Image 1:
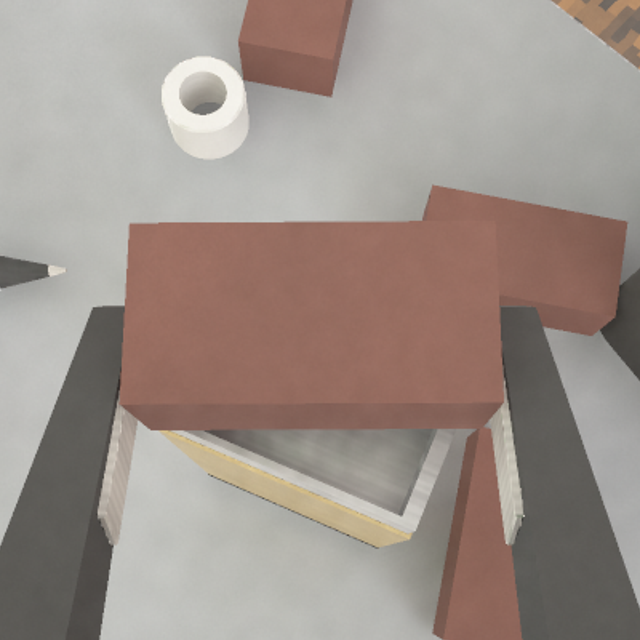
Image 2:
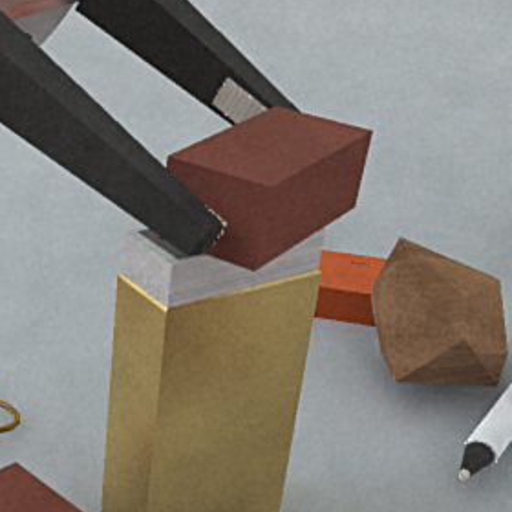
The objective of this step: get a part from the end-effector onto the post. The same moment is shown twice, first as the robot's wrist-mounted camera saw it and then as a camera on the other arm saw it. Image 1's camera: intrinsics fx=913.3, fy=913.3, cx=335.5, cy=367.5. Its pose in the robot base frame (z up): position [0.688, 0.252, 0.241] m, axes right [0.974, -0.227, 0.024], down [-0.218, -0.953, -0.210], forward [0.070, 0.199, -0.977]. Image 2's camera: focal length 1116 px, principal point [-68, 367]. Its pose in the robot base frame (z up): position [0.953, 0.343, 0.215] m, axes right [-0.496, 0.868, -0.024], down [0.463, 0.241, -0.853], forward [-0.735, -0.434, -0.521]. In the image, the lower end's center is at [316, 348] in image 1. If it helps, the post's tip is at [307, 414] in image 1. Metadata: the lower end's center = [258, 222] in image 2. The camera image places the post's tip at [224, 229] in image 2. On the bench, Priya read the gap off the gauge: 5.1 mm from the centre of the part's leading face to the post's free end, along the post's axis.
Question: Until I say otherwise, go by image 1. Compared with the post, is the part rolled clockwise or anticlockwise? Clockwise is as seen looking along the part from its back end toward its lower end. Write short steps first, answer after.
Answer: Across its lower end, its midline runs from [154, 349] to [478, 348]
Matched to the post, that would run from [170, 288] to [467, 411]
So it's rolled about 23° anticlockwise
So: Anticlockwise

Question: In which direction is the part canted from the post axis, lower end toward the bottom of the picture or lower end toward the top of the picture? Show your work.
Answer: Lower end at [316, 348]
20 mm back along its center line: [311, 311]
If it were straight, that would be at [316, 315]
The difference has a component of 4.0 px toward the top of the picture
At about 7.05 px/mm, that's 4.0 / 7.05 = 0.6 mm
Its back end leans asin(0.6 / 20) = 2° that way, so its lower end points toward the bottom of the picture
So: Down

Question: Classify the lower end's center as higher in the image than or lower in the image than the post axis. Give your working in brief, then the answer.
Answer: Lower end at [316, 348], post at [307, 414]
Gap along the axis ≈ 5.1 mm
Pushed straight on, it lands at [316, 356]
Its miss has a component of 58.0 px toward the top of the picture
Scale that way ≈ 6.04 px/mm
Offset = 58.0 / 6.04 = 9.6 mm
So: Higher

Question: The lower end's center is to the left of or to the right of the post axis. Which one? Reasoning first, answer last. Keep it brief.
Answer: Lower end at [316, 348], post at [307, 414]
Gap along the axis ≈ 5.1 mm
Pushed straight on, it lands at [316, 356]
Its miss has a component of 8.2 px to the right
Scale that way ≈ 6.15 px/mm
Offset = 8.2 / 6.15 = 1.3 mm
So: Right
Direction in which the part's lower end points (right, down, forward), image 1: [0.01, 0.24, 0.97]
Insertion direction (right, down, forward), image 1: [-0.02, 0.21, 0.98]
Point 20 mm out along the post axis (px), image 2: [233, 154]
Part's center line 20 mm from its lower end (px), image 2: [273, 144]
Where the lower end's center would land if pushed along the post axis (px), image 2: [256, 241]
